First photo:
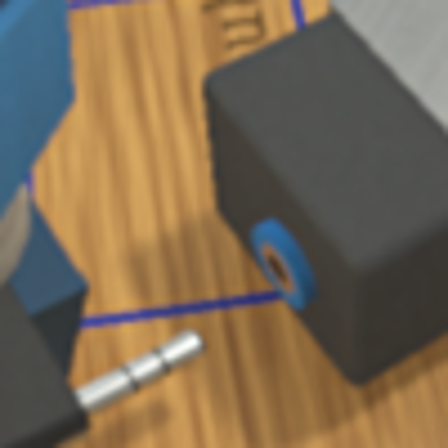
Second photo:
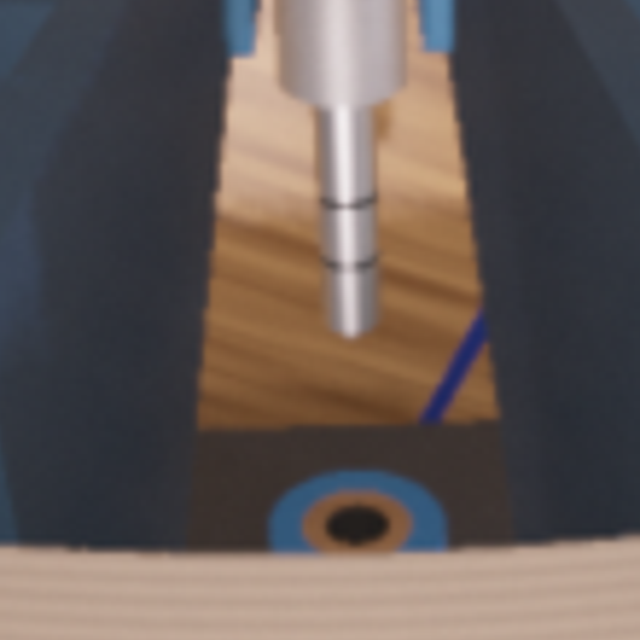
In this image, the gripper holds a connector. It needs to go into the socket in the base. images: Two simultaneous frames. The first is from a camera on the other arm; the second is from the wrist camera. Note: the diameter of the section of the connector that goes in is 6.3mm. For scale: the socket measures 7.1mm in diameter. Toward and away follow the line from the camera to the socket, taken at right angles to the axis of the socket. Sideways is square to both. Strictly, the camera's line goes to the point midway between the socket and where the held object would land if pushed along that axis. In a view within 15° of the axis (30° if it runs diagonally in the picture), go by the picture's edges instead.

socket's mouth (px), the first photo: [277, 268]
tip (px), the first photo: [200, 341]
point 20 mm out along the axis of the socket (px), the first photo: [193, 314]
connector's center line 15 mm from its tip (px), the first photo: [138, 375]
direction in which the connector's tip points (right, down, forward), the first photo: [0.80, -0.38, 0.47]
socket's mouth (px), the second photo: [357, 524]
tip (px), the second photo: [351, 323]
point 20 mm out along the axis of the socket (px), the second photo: [353, 382]
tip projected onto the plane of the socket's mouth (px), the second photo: [355, 459]
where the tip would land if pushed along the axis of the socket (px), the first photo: [279, 296]

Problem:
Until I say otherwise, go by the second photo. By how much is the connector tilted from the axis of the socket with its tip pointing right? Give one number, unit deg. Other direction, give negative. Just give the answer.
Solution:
+1

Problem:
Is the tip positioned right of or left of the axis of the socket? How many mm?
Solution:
0.0 mm

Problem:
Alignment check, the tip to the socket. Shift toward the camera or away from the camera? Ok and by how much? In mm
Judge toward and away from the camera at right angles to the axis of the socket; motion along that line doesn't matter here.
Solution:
11.6 mm toward

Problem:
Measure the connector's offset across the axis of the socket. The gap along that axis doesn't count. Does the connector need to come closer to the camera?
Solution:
Yes.

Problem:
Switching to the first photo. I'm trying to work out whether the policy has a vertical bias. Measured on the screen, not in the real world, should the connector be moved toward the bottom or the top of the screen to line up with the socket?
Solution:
Top

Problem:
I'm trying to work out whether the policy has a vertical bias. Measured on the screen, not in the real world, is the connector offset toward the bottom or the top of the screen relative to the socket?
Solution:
Bottom
